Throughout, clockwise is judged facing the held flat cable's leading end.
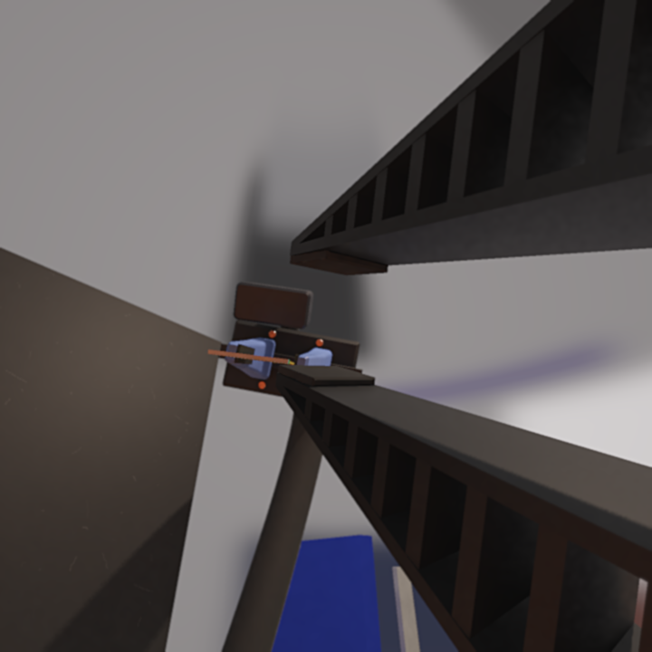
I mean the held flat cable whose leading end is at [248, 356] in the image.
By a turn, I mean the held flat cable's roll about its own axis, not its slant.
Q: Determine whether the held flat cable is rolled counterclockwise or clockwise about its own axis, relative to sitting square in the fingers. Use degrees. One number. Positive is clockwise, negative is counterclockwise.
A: -3
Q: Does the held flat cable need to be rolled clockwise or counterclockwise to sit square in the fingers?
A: Clockwise
